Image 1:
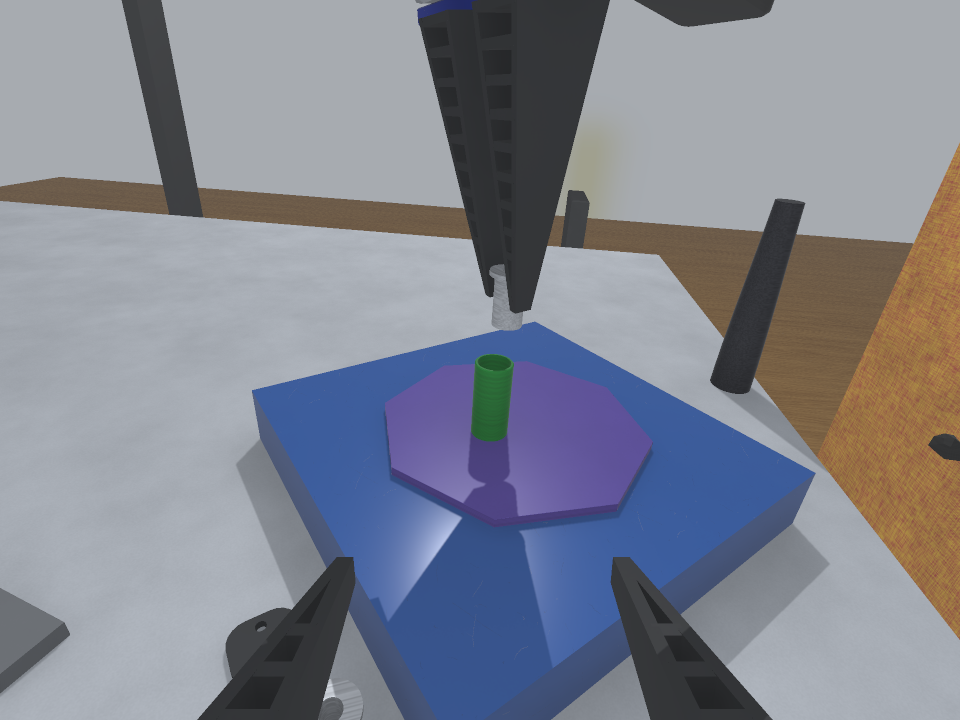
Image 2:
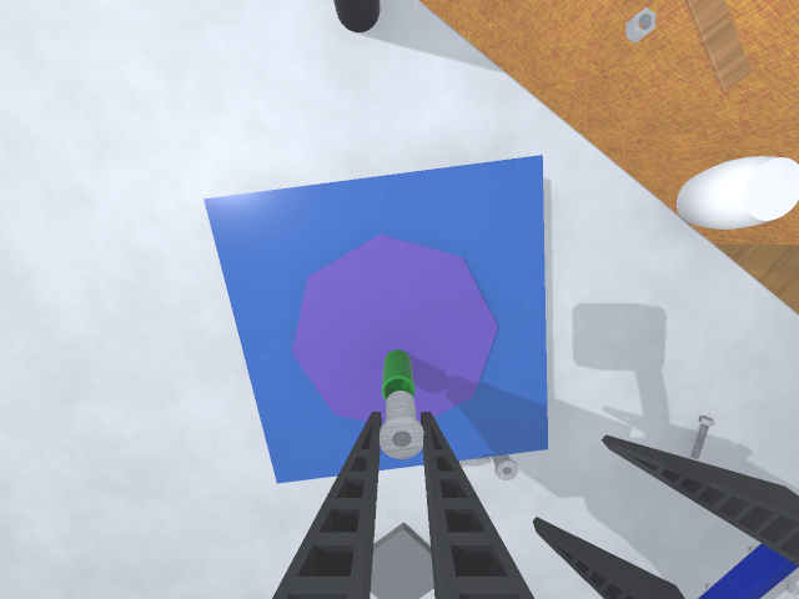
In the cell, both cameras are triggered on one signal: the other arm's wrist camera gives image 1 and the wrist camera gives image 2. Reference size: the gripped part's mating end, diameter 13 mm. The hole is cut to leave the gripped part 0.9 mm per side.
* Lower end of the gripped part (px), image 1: (506, 324)
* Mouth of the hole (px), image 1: (494, 362)
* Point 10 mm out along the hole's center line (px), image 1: (496, 341)
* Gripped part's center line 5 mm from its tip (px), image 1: (507, 313)
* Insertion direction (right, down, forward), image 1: [-0.06, 0.89, 0.46]
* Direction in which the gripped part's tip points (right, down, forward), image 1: [-0.06, 0.89, 0.46]
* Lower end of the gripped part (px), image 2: (400, 403)
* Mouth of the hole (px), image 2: (398, 391)
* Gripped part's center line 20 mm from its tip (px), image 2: (401, 432)
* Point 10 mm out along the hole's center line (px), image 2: (398, 402)
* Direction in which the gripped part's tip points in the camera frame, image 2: [-0.02, -0.21, 0.98]
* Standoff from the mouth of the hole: 17.7 mm
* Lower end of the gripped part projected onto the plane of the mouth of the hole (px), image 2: (399, 384)
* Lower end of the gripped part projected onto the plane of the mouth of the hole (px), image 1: (503, 361)

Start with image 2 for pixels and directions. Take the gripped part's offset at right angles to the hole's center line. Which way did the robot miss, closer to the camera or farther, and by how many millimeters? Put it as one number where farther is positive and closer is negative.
-4.3 mm

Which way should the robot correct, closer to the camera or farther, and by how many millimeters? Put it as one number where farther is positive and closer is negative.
+4.3 mm

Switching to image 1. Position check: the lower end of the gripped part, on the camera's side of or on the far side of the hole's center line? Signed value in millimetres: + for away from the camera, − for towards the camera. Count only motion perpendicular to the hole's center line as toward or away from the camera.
+1.9

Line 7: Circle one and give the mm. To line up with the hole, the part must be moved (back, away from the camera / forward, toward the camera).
Forward, toward the camera, 1.9 mm
